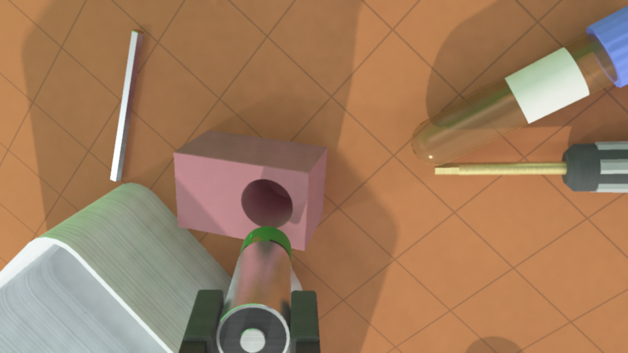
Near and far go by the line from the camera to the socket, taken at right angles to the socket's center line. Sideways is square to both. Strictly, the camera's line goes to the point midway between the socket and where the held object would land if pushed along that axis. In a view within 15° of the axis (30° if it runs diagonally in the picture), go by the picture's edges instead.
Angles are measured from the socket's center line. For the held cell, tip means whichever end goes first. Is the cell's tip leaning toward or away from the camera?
It's leaning away from the camera.

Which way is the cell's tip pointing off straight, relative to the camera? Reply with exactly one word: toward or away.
away

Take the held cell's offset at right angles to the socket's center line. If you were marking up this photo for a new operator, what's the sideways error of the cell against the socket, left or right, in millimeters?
Right, 11.4 mm

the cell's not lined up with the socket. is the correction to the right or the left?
to the left

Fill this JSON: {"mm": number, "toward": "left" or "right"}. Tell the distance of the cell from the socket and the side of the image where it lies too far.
{"mm": 11.4, "toward": "right"}

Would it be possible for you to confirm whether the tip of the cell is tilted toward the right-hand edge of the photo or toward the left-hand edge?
It is tilted toward the left-hand edge.

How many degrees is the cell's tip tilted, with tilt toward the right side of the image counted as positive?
-8°

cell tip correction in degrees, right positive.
8

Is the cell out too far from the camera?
Yes

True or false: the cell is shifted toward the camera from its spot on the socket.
False
